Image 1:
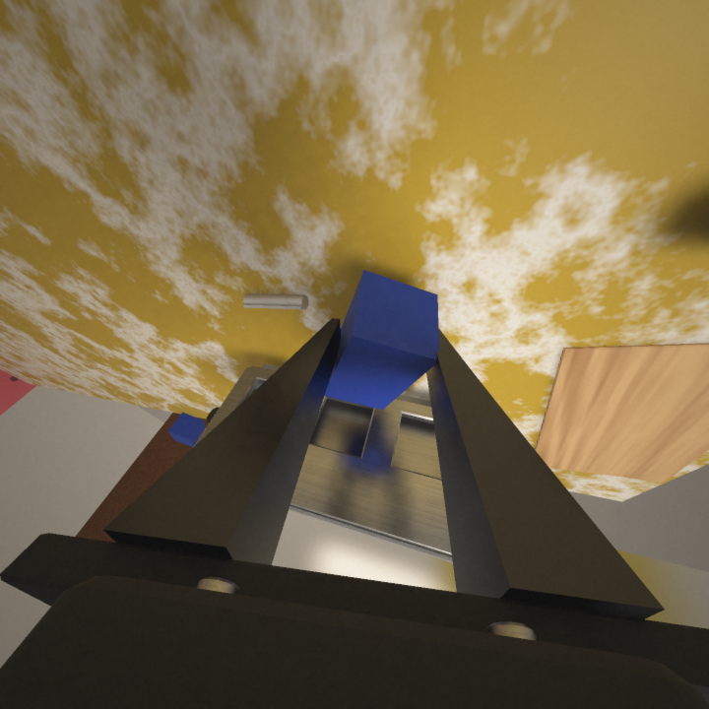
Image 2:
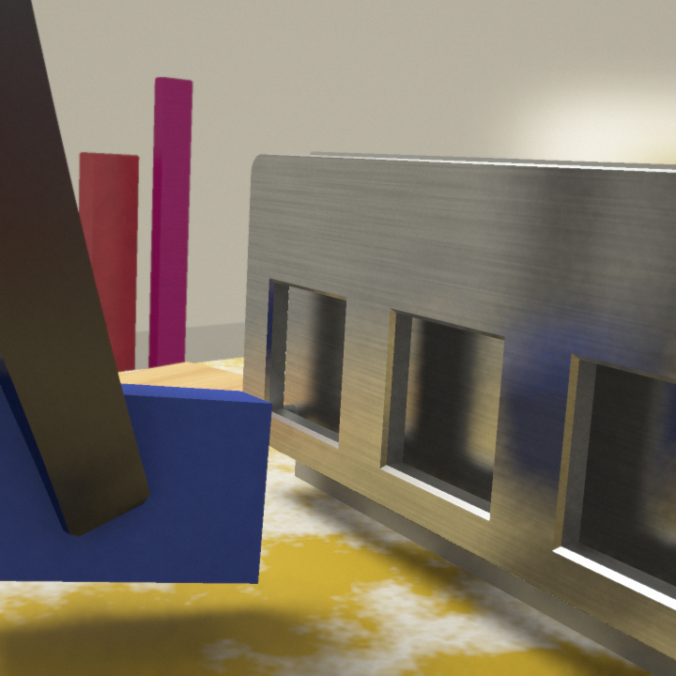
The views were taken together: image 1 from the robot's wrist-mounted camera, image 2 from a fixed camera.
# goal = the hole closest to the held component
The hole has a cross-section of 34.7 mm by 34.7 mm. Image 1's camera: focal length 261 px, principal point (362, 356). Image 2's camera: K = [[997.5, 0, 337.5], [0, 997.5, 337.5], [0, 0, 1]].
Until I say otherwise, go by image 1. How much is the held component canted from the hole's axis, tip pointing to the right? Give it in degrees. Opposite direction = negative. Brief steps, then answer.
Tip at (357, 375)
50 mm back along its center line: (393, 322)
If it were straight, that would be at (355, 304)
The difference has a component of 34.4 px to the right
At about 2.5 px/mm, that's 34.4 / 2.5 = 13.8 mm
Its tail end leans asin(13.8 / 50) = 16° that way, so its tip points to the left
=> -16
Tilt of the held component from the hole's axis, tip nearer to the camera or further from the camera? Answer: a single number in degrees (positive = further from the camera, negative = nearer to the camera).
11
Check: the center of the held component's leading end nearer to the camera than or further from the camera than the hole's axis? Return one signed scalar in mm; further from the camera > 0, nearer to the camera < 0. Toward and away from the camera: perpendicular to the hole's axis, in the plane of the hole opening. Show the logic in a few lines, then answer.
Image 1: tip at (357, 375), hole at (341, 423)
Image 2: tip at (248, 479), hole at (436, 408)
Let g be the gap along the axis, d the offset away from image 1's camera, and s the offset to the right in image 1
s ≈ 11.8 mm
In image 1 it looks 23.7 mm out along the axis: 0.42 g + 0.91 d - 0.07 s = 23.7
In image 2 it looks 37.8 mm out along the axis: 0.78 g - 0.04 d + 0.62 s = 37.8
Solving: g = 39.5 mm, d = 8.7 mm
=> 8.7
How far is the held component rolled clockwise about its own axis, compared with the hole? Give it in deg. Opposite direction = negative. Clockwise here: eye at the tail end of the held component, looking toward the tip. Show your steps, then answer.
Across its tip, its midline runs from (329, 368) to (385, 382)
Matched to the hole, that would run from (330, 364) to (384, 386)
So it's rolled about 9° anticlockwise
=> -9
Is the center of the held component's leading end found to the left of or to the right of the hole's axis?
right
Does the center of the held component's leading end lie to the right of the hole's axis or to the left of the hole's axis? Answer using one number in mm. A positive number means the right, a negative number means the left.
11.8
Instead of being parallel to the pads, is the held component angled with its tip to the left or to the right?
left
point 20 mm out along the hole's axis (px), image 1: (339, 408)
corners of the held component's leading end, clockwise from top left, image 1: (334, 343), (387, 358), (382, 409), (323, 395)
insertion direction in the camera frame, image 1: [0.00, 0.62, 0.78]
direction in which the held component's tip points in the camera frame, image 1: [-0.29, 0.47, 0.83]
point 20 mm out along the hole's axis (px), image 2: (357, 417)
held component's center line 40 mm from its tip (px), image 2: (34, 471)
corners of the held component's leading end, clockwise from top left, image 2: (240, 390), (272, 403), (258, 583), (228, 544)
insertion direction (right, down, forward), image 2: [0.83, -0.05, 0.55]
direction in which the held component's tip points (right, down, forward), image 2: [0.96, 0.08, 0.27]
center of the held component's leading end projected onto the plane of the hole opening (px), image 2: (409, 456)
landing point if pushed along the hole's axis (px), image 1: (358, 408)
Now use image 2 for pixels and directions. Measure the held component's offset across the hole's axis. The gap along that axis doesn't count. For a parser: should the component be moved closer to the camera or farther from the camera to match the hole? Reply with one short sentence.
It should be moved closer to the camera.
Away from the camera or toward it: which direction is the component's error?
Away from the camera.
